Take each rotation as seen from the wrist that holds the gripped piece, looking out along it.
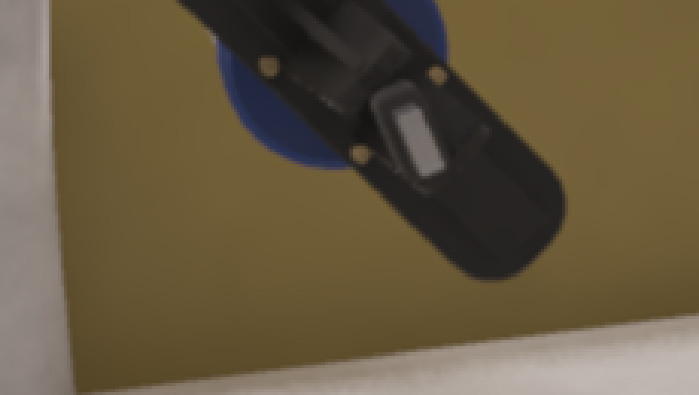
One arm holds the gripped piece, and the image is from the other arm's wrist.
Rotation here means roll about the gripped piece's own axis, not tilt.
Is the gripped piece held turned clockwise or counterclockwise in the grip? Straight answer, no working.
counterclockwise
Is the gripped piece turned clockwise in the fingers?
no
